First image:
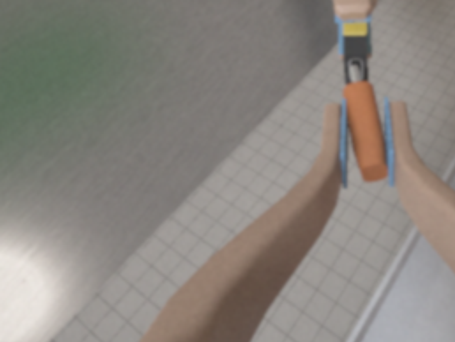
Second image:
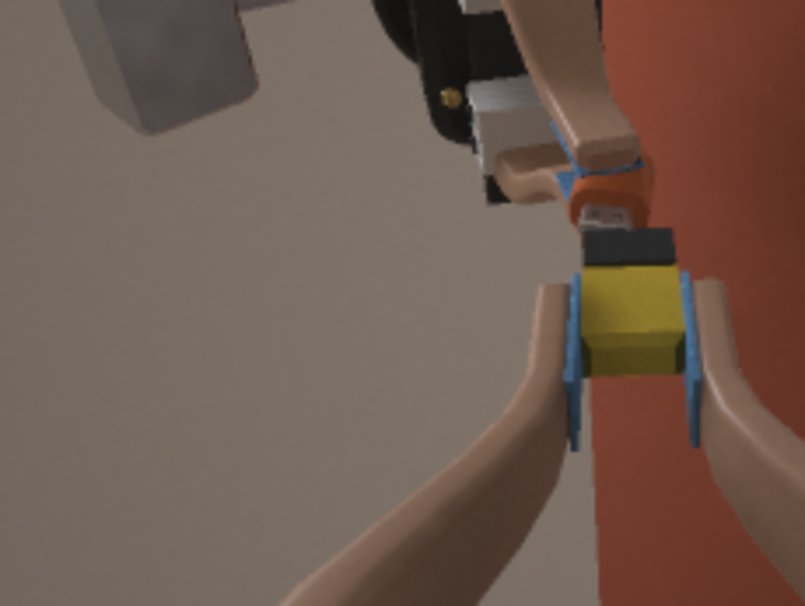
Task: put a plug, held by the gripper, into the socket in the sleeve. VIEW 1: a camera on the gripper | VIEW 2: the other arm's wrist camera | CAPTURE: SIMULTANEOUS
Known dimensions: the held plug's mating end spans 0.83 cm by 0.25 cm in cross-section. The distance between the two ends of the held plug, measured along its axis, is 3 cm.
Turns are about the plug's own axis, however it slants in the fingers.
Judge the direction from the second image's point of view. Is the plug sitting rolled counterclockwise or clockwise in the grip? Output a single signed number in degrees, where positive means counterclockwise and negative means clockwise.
-6
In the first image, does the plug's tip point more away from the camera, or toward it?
away
